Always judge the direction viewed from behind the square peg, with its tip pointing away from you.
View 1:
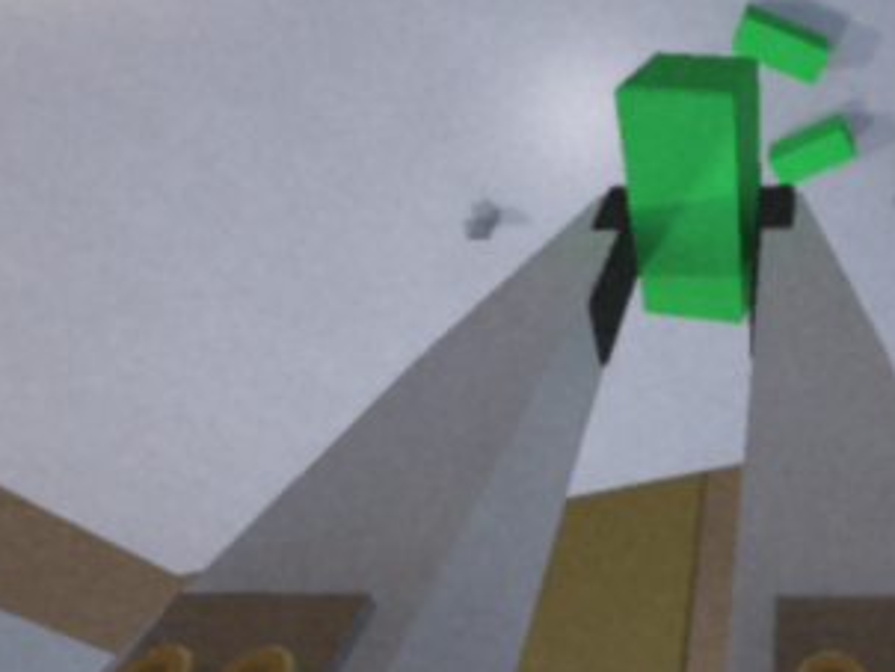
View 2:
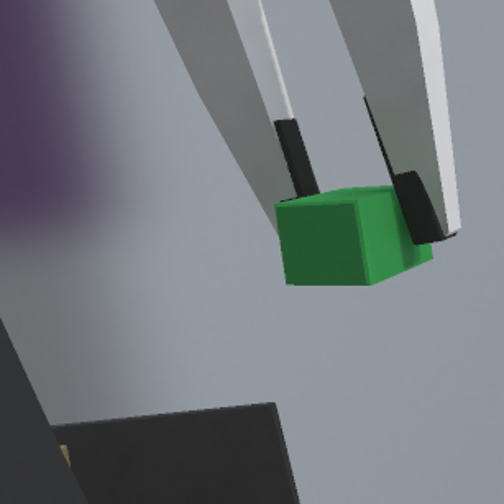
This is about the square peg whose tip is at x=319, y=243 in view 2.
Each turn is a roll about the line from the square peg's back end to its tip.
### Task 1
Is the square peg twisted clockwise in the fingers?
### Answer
no
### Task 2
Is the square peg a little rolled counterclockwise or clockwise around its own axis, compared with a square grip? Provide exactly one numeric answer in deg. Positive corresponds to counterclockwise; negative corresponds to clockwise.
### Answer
9
